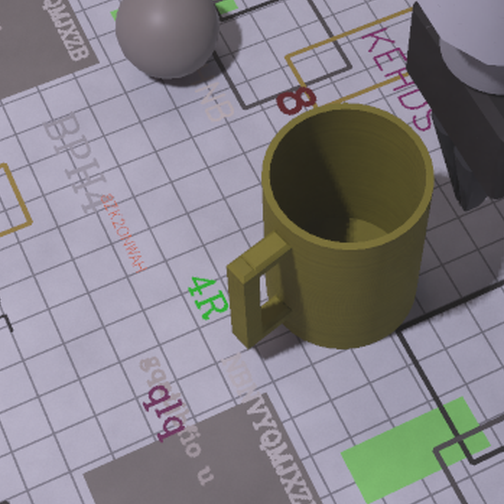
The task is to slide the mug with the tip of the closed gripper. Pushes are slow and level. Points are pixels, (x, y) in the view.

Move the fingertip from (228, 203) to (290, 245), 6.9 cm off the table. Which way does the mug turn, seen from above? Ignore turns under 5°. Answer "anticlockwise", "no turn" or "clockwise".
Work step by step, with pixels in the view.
In the view, it goes mostly right.
The center of mass is at (334, 245). Projected to the push's height, it's at (335, 220).
The push's line passes below the center of mass.
Pushing right, below the center of mass, turns it counterclockwise.
Answer: anticlockwise
